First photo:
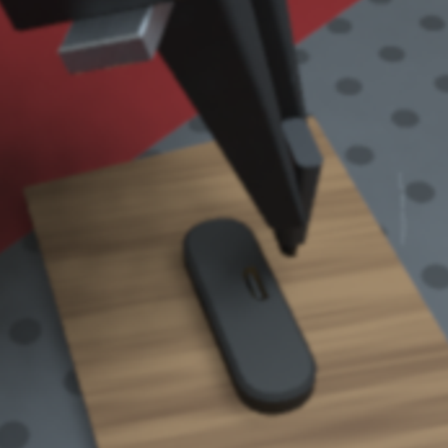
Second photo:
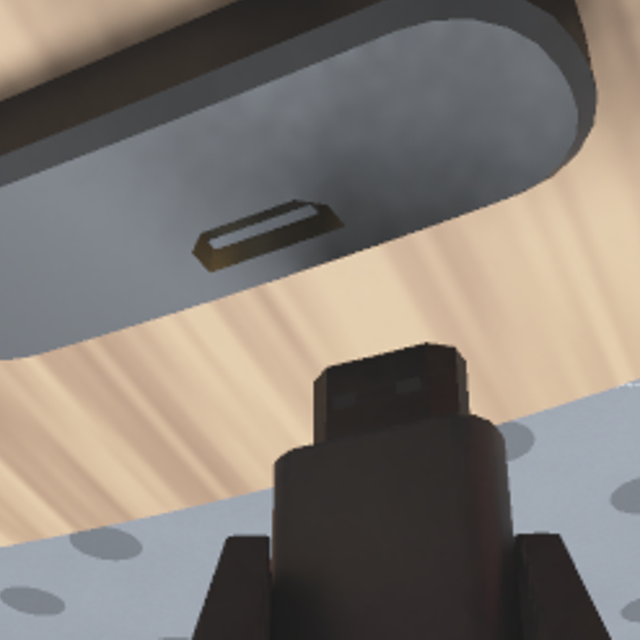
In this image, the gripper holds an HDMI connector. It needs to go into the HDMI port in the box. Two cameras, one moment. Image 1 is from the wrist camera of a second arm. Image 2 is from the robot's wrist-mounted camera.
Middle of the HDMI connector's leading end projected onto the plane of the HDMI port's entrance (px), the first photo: (281, 260)

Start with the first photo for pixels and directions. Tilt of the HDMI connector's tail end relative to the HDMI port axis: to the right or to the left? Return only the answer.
Right

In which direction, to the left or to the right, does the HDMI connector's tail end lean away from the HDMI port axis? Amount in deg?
Right, 4°

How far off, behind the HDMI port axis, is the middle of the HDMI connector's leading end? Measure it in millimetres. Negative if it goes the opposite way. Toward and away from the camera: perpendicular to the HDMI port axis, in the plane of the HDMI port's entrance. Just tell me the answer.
10.7

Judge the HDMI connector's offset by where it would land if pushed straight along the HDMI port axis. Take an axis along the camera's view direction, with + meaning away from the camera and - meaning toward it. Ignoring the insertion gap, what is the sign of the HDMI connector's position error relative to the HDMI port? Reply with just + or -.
+
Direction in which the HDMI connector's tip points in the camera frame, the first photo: [-0.03, 0.58, 0.82]
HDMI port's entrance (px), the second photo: (261, 233)
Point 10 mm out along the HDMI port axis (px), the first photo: (255, 265)
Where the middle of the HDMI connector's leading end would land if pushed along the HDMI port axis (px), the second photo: (384, 286)
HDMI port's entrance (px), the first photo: (254, 284)
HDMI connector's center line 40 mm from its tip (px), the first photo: (300, 153)

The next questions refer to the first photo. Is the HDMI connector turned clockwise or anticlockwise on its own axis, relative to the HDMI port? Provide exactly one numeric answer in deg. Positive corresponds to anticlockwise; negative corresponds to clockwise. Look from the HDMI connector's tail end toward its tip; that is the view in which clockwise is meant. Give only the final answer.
-4

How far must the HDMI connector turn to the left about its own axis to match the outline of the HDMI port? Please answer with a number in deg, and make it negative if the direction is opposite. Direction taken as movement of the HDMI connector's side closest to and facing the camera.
-4
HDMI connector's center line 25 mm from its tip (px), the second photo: (393, 616)
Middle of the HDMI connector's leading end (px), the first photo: (283, 242)
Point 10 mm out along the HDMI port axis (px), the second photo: (255, 317)
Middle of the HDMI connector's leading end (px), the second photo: (385, 365)

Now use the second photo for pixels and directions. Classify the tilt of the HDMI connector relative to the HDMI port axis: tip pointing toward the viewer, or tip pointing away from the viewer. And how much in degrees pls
Toward, 4°

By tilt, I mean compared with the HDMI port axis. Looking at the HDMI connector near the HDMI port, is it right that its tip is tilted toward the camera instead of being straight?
Yes
